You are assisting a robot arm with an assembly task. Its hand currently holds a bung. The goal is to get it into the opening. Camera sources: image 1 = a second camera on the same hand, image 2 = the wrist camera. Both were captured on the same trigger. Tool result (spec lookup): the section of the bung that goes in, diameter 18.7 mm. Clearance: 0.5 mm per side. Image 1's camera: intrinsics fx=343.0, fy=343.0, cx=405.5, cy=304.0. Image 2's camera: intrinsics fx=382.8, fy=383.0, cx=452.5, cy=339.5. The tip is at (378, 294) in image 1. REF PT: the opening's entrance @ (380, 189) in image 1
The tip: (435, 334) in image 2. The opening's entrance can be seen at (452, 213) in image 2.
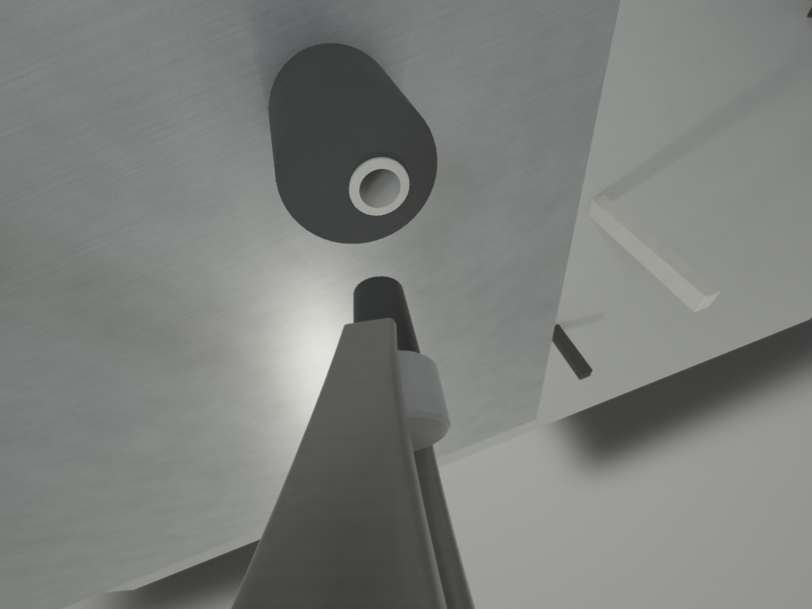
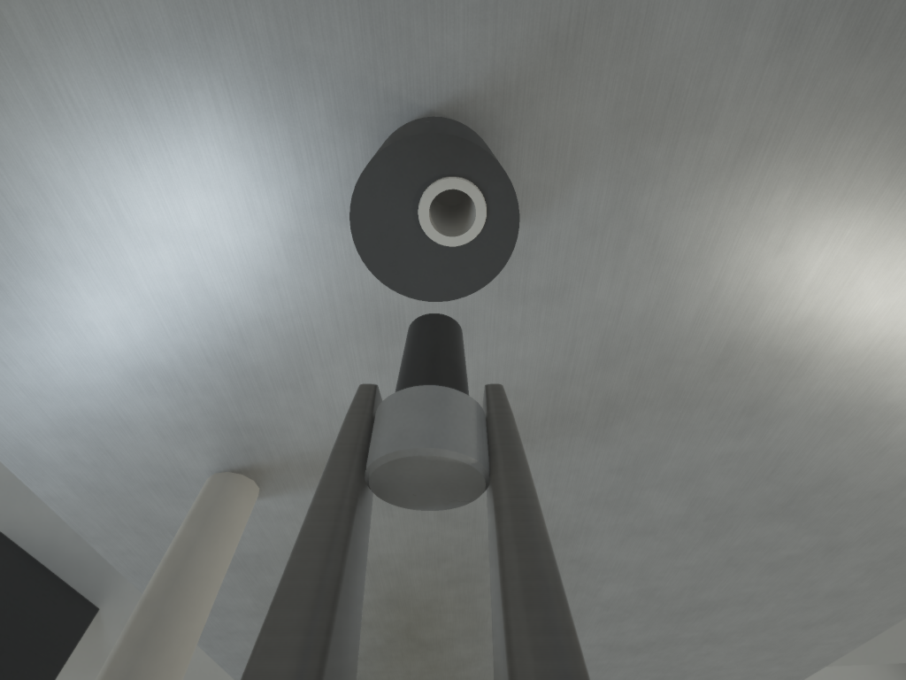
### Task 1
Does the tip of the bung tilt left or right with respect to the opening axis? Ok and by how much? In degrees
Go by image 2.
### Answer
2 degrees right
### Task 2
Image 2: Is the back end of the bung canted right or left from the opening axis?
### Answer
Left
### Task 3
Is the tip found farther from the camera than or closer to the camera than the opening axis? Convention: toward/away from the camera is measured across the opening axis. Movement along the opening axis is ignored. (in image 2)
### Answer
Farther
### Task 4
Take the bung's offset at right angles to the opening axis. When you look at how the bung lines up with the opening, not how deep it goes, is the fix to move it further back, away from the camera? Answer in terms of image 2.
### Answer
No
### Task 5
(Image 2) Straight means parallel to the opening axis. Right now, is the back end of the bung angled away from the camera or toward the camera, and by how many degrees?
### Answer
Away from the camera, 8 degrees
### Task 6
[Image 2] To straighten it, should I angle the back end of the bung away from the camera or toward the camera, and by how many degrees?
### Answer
Toward the camera, 8 degrees
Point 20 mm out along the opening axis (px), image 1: (391, 213)
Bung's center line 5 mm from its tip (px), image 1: (380, 305)
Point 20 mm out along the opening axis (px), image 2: (454, 230)
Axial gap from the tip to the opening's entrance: 66.0 mm
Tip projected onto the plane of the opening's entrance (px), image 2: (435, 250)
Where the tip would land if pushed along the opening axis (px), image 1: (342, 188)
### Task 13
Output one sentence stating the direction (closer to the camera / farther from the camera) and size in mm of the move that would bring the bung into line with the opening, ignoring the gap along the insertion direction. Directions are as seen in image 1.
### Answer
Move it 7.5 mm farther from the camera.
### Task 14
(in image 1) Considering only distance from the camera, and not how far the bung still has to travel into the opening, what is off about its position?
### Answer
It is too close to the camera
